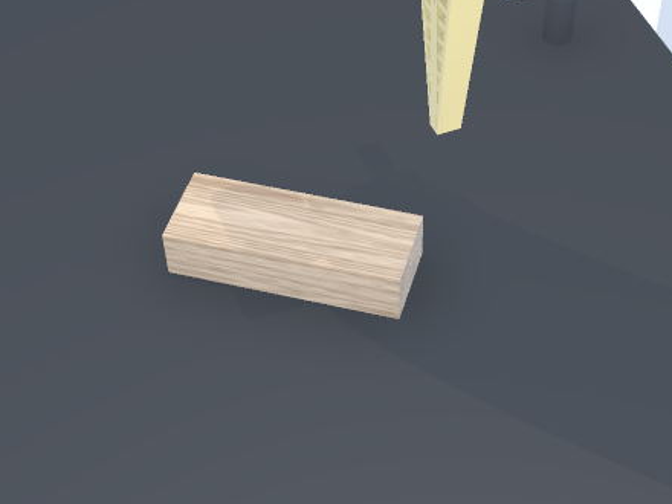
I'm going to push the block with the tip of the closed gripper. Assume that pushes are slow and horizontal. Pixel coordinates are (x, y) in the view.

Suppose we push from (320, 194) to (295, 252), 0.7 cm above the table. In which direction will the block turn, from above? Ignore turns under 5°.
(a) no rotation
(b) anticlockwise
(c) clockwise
a
